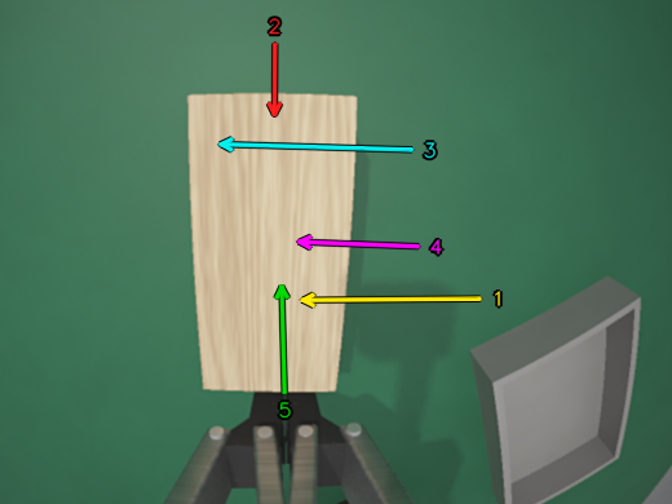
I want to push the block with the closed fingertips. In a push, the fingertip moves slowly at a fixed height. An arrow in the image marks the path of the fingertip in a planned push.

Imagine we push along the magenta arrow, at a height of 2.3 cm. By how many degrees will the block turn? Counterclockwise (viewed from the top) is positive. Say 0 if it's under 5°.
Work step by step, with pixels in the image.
The push goes from [418, 246] to [299, 241].
In the image, it goes mostly left.
The center of mass is at [271, 239].
The push's line passes through the center of mass.
Pushing left, through the center of mass, slides it with almost no turn.
Answer: 0
